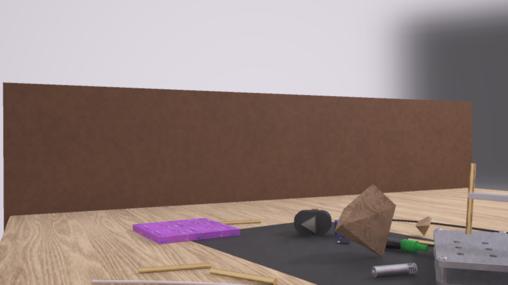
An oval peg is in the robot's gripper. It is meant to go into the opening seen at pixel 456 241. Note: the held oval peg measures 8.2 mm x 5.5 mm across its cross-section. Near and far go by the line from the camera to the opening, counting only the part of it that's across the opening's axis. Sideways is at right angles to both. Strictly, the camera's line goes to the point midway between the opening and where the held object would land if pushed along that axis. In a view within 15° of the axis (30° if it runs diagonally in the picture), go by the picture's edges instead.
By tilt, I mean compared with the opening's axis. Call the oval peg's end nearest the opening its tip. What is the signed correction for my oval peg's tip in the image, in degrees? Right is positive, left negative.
4°
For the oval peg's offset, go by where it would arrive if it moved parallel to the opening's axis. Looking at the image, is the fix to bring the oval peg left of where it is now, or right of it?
The fix is to bring it left.
